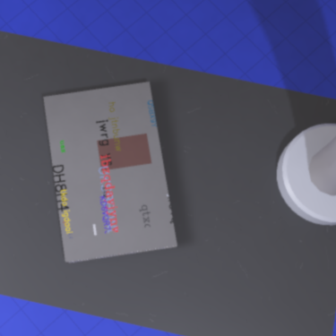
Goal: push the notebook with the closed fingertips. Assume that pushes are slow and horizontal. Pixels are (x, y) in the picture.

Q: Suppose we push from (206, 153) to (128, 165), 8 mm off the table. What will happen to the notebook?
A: It slides along with almost no turn.
